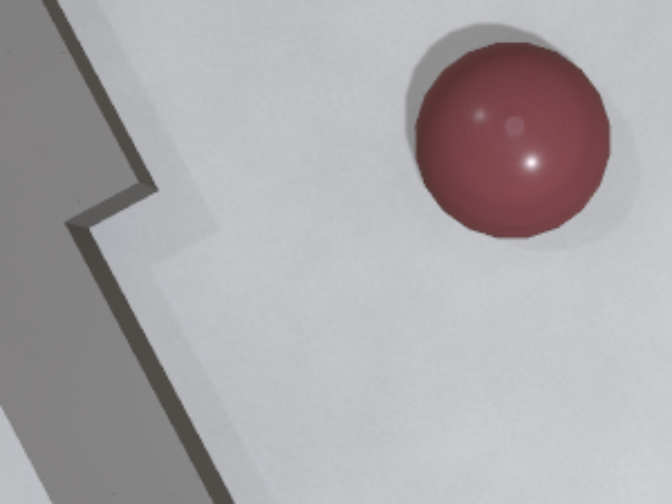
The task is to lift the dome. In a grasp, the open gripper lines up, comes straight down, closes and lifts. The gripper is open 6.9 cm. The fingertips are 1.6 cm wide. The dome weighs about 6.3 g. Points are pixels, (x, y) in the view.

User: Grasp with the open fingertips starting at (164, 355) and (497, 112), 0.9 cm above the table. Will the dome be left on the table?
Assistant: Yes.
